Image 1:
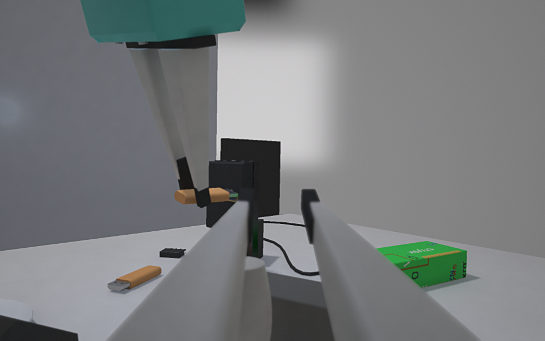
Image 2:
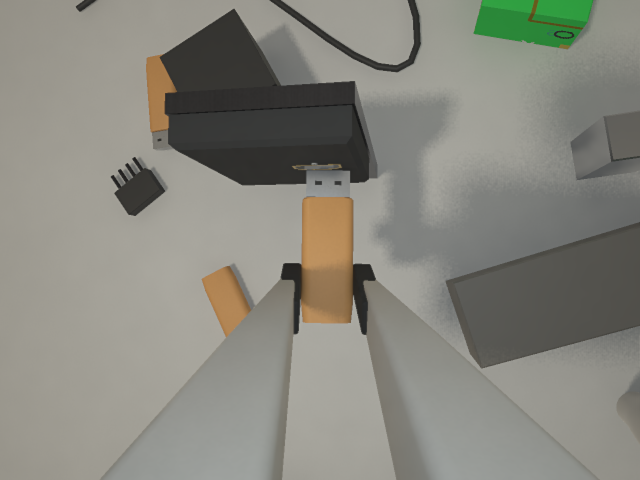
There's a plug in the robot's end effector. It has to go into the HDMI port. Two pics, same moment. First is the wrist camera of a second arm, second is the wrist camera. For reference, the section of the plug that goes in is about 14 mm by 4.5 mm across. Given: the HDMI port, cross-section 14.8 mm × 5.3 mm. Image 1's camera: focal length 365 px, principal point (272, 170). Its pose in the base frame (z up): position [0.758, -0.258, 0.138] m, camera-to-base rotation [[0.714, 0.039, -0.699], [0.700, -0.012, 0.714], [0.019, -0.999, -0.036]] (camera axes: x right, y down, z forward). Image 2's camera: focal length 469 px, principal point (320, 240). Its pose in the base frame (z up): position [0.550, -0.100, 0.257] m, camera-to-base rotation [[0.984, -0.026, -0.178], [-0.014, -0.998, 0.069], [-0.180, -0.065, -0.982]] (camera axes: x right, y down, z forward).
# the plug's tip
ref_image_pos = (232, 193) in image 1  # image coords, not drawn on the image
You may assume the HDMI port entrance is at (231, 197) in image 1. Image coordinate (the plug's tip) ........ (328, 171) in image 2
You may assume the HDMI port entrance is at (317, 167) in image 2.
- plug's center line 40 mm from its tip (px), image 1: (189, 196)
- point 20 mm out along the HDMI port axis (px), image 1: (211, 198)
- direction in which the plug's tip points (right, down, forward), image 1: [0.72, -0.01, 0.70]
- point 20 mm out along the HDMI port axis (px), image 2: (316, 227)
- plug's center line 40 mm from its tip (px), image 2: (327, 295)
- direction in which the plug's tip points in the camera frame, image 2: [0.01, -1.00, 0.06]
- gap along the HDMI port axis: 2.2 mm
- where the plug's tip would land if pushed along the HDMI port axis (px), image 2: (328, 164)
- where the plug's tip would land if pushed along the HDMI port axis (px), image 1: (234, 193)
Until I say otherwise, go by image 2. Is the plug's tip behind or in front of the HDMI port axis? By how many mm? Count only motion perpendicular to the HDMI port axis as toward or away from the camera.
in front, 4.1 mm
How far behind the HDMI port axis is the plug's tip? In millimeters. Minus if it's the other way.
-4.1
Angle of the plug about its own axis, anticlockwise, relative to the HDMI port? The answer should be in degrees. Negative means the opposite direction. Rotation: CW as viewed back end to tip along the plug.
-11
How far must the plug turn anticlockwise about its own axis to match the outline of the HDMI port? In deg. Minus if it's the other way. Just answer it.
+11
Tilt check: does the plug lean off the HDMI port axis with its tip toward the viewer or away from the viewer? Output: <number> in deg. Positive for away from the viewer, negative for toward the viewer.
0
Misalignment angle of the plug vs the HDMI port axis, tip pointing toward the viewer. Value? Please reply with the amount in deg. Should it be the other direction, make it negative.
0
